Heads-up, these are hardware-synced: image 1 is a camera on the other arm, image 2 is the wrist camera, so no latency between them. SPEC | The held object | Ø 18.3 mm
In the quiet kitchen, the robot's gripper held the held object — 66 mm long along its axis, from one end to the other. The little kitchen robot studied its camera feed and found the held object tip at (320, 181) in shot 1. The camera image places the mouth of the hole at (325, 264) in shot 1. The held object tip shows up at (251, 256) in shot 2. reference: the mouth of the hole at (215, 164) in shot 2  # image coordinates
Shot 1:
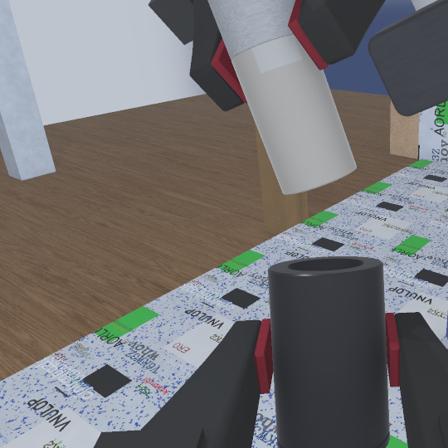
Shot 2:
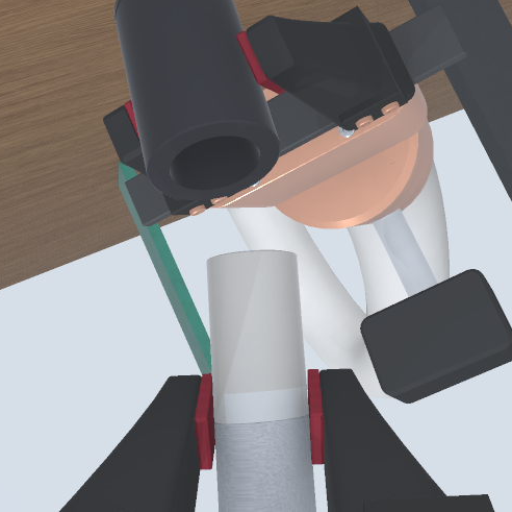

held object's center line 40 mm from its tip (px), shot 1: (256, 7)
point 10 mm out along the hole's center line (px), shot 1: (324, 224)
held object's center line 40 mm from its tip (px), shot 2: (264, 463)
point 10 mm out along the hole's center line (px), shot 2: (226, 204)
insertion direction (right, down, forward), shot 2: [-0.28, -0.86, 0.43]
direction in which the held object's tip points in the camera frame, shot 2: [-0.08, -0.98, 0.19]
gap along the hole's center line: 20 mm
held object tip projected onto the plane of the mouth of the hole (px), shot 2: (229, 174)
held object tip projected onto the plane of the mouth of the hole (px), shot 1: (324, 267)
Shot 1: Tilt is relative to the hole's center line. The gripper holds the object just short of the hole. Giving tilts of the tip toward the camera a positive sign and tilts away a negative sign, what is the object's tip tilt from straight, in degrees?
-8.4°
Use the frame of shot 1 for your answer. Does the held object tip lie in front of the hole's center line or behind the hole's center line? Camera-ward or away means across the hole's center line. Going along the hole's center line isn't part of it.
in front
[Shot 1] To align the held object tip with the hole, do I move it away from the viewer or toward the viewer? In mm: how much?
away, 5 mm
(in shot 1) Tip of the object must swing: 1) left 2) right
1
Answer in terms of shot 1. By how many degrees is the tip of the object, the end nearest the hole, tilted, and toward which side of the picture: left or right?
17.4° to the right
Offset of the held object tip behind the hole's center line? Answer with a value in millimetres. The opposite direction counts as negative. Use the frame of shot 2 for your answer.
5
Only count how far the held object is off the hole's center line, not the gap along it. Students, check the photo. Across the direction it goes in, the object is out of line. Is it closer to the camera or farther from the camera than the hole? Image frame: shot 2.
Farther
